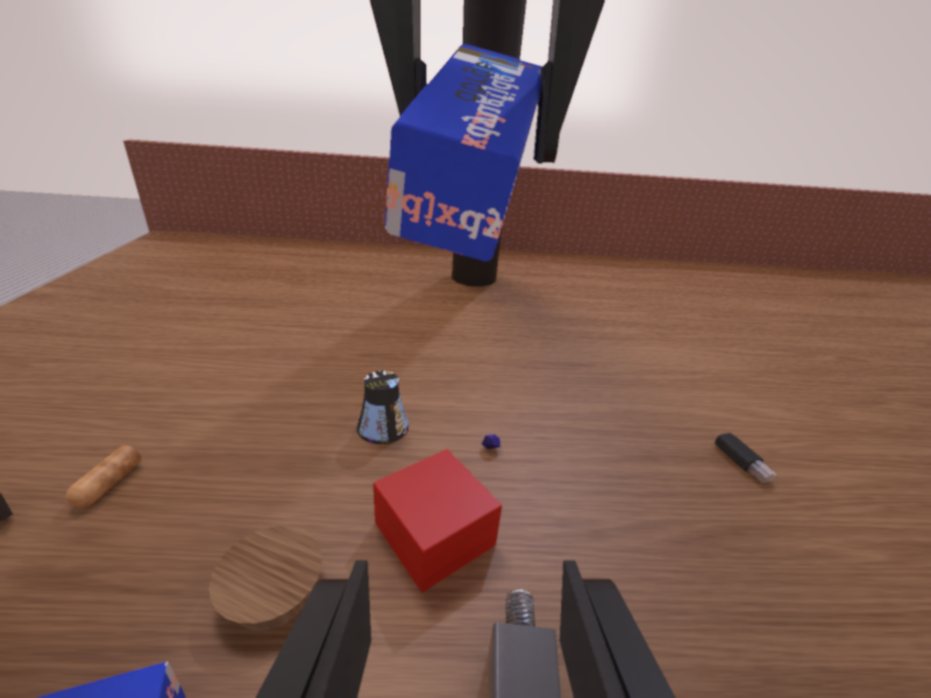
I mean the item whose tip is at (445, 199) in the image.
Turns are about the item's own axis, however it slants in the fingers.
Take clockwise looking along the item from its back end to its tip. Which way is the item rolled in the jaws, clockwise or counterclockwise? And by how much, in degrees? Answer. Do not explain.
10.1 degrees counterclockwise

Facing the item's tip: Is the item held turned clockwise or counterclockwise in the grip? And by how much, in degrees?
10.1 degrees clockwise
